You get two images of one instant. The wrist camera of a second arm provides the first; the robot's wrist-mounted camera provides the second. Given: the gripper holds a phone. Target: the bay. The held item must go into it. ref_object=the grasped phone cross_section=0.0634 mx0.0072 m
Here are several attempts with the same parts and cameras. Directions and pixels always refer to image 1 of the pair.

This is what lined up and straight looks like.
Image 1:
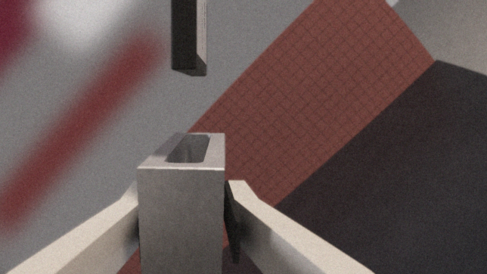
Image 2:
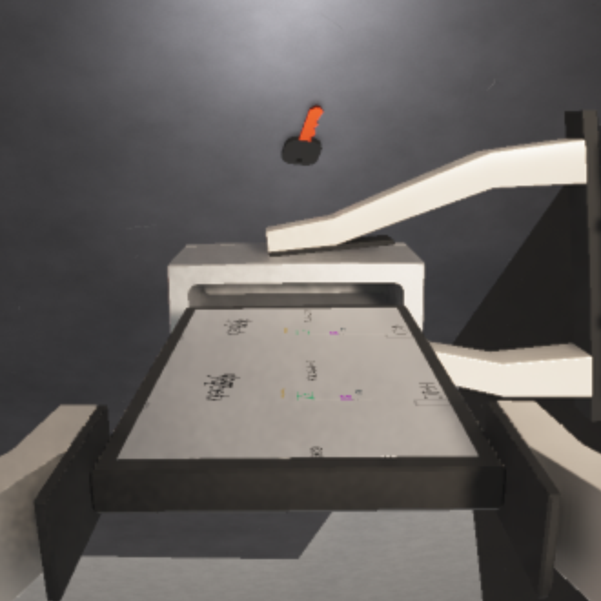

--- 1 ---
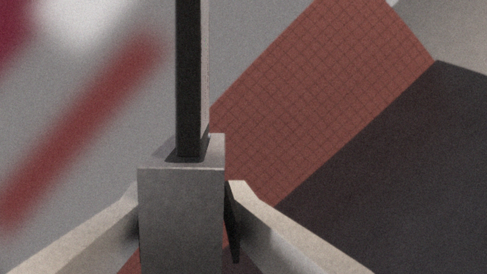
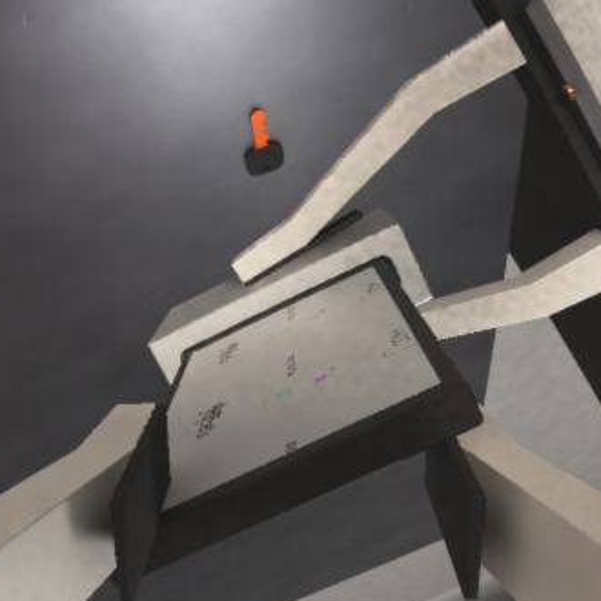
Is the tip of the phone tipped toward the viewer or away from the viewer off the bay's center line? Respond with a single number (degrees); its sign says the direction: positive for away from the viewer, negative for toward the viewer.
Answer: +0.1
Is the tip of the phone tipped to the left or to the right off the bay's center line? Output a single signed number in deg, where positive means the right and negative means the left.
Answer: +0.1
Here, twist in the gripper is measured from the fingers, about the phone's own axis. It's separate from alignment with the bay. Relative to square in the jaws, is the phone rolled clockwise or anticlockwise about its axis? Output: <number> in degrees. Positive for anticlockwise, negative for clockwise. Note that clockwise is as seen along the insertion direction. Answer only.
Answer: +25.6
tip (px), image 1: (195, 142)
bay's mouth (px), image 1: (192, 145)
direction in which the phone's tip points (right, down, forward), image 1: [0.00, 0.95, 0.30]
